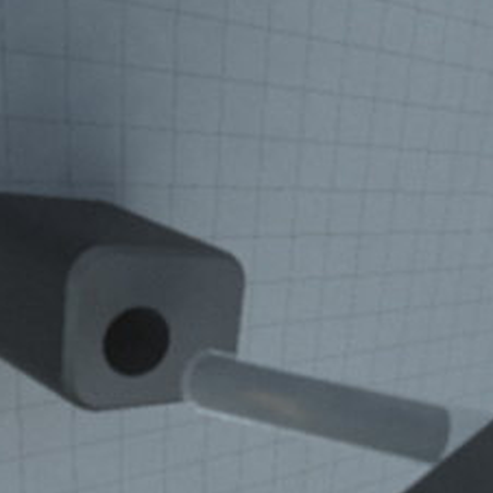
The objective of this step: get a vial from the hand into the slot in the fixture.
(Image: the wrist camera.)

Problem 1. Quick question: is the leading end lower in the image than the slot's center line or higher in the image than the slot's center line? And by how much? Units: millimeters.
0.5 mm lower
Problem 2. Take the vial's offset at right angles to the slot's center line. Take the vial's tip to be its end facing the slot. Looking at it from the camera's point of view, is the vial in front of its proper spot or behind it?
behind
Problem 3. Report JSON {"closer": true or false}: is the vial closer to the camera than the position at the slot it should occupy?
{"closer": false}
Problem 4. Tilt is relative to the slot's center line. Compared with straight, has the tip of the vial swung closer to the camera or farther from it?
closer
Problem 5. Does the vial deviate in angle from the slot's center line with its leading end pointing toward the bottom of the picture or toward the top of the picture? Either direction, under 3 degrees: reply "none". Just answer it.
down
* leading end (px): [200, 379]
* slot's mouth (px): [137, 342]
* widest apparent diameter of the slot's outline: 74 px
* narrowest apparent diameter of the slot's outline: 65 px
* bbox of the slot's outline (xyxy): [102, 306, 170, 377]
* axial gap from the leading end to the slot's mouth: 12.8 mm
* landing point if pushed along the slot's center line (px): [151, 353]
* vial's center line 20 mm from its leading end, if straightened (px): [287, 426]
